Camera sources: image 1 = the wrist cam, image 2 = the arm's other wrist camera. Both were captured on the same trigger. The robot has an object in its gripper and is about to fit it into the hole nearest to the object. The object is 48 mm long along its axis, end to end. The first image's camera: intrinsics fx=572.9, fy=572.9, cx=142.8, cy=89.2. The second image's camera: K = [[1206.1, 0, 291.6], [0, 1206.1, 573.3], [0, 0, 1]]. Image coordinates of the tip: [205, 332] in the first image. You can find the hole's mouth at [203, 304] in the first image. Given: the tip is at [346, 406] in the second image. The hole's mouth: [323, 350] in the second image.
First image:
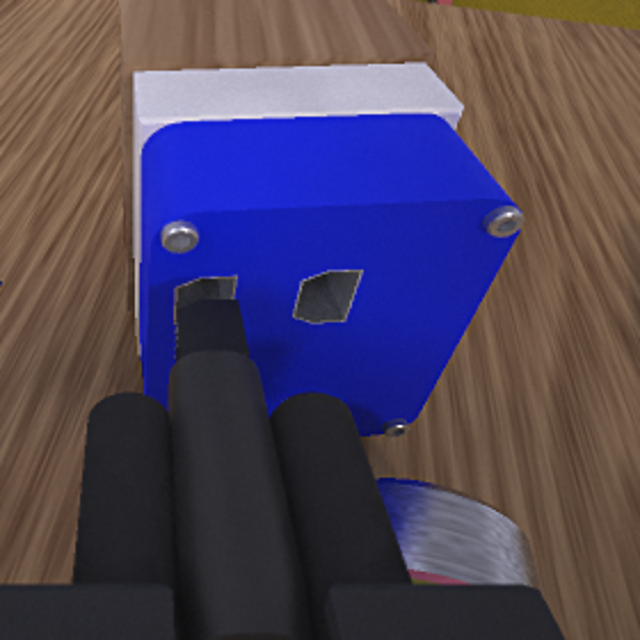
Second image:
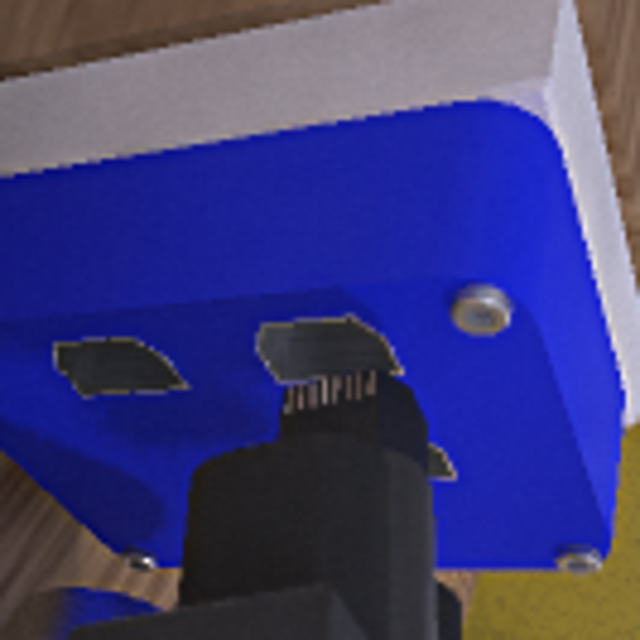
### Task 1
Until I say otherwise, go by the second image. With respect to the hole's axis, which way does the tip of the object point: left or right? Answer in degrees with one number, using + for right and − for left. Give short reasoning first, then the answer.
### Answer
Tip at [346, 406]
10 mm back along its center line: [345, 473]
If it were straight, that would be at [331, 478]
The difference has a component of 11.7 px right
At about 8.66 px/mm, that's 11.7 / 8.66 = 1.4 mm
Its tail end leans asin(1.4 / 10) = 8° that way, so its tip points left
Final answer: -8
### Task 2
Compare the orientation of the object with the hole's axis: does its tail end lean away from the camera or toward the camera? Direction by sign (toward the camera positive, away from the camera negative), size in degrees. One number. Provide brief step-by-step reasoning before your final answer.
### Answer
Tip at [346, 406]
10 mm back along its center line: [345, 473]
If it were straight, that would be at [331, 478]
The difference has a component of 6.1 px toward the camera
At about 4.19 px/mm, that's 6.1 / 4.19 = 1.5 mm
Its tail end leans asin(1.5 / 10) = 9° that way, so its tip points away from the camera
Final answer: 9
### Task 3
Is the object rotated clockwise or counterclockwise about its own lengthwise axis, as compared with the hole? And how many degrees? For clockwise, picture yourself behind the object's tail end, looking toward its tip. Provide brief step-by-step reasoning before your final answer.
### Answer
Across its tip, its midline runs from [282, 420] to [413, 391]
Matched to the hole, that would run from [282, 420] to [413, 391]
So it's rolled about 0°
Final answer: 0°
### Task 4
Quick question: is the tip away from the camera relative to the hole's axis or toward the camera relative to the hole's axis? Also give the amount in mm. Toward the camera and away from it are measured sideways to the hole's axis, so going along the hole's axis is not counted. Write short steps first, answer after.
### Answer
The second image: tip at [346, 406], hole at [323, 350]
The first image: tip at [205, 332], hole at [203, 304]
Let g be the gap along the axis, d the offset away from the second image's camera, and s the offset to the right in the second image
s ≈ 4.3 mm
In the second image it looks 5.8 mm out along the axis: 0.83 g + 0.56 d - 0.01 s = 5.8
In the first image it looks -0.6 mm across the axis (right is positive): 0.8 d + 0.6 s = -0.6
Solving: g = 9.7 mm, d = -4.0 mm
Final answer: 4.0 mm toward
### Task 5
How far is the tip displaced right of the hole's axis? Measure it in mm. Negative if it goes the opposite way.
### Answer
4.3
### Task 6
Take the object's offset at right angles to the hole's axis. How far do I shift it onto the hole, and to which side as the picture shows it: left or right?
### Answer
4.3 mm to the left
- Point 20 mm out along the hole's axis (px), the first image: [221, 402]
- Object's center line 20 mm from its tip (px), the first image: [218, 433]
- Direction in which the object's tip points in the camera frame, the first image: [0.00, -0.40, 0.92]
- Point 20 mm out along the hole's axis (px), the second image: [292, 488]
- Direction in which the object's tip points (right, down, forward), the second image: [0.04, -0.85, 0.53]
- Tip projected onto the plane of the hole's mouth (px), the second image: [360, 339]
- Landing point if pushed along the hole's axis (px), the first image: [197, 288]
